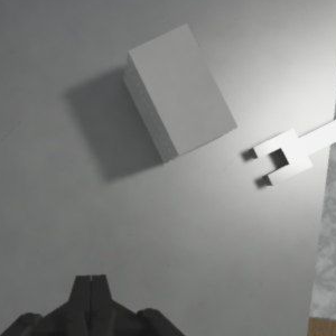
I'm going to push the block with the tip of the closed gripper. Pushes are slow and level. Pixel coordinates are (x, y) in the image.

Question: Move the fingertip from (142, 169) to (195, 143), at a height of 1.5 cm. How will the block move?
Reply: It slides, and turns counterclockwise by about 35° (seen from above).
